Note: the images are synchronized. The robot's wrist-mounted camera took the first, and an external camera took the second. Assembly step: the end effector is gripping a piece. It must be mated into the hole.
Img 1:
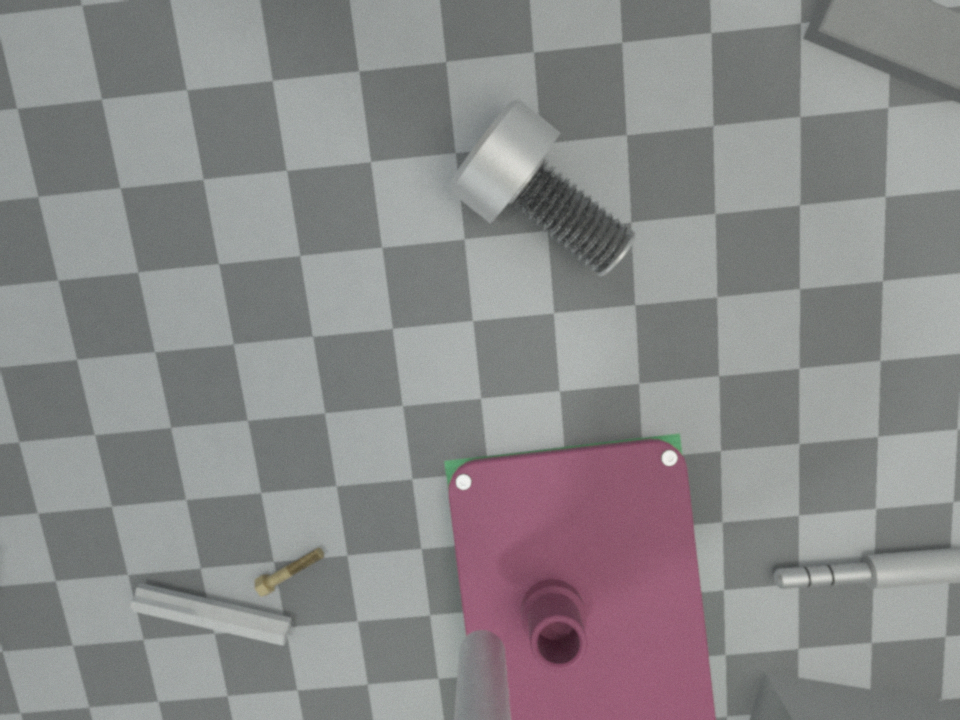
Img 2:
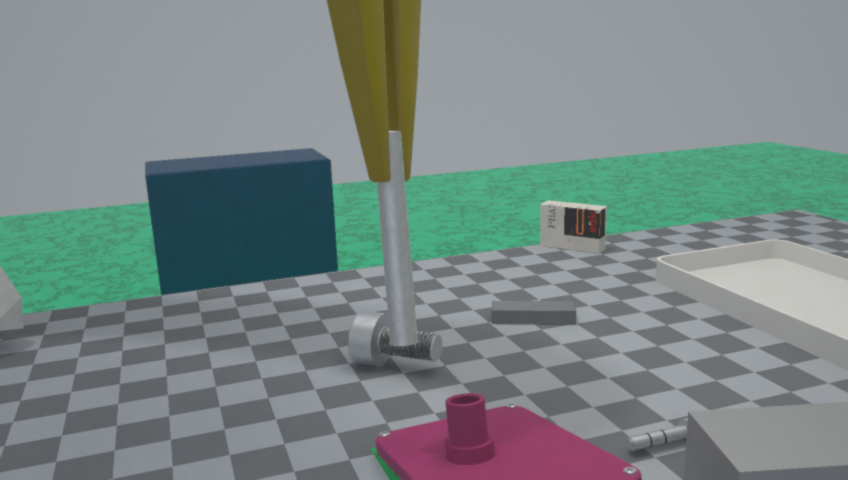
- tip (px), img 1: (482, 652)
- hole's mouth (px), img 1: (558, 644)
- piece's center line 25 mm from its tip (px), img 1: (482, 703)
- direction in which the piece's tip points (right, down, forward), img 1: [0.00, 0.00, 1.00]
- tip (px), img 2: (404, 343)
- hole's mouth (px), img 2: (464, 398)
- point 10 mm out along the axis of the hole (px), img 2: (462, 374)
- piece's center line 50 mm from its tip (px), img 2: (394, 221)
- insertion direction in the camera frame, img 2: [0.10, 0.99, 0.09]
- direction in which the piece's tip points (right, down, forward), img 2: [0.08, 1.00, 0.05]
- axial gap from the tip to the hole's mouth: 24.6 mm
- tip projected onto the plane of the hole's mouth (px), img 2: (410, 401)
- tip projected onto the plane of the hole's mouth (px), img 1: (484, 612)
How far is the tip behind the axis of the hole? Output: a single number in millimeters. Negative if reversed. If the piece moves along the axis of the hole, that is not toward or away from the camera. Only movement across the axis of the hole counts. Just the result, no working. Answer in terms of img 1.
-10.1
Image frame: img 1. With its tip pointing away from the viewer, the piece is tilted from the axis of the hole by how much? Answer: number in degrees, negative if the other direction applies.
2
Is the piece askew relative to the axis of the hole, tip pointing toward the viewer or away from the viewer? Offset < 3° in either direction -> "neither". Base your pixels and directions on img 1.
neither
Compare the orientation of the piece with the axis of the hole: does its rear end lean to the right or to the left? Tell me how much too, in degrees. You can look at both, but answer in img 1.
right, 2°
